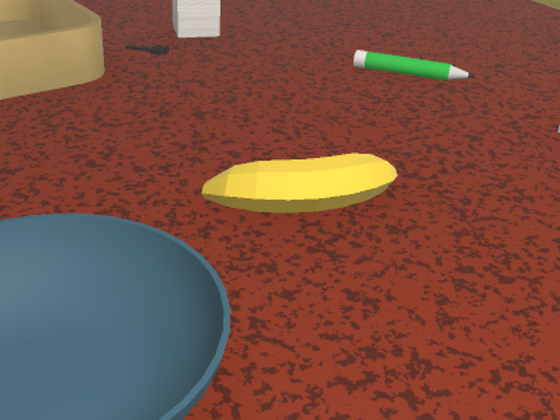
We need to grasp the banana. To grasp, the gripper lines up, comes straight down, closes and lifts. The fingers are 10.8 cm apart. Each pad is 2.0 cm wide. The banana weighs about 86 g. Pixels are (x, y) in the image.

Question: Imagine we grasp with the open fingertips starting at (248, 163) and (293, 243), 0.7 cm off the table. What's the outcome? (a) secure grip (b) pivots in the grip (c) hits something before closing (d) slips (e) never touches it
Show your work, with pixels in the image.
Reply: Way in: clear.
The fingers overlap it by 2.4 cm from their tips.
Width at the pads: 3.9 cm
Once gripped, the pads press on it about 5° from head-on.
Weight: about 86 g
Center of mass: (309, 182), 3.2 cm horizontally from the middle of where it's gripped
The pads can hold that.
Answer: a
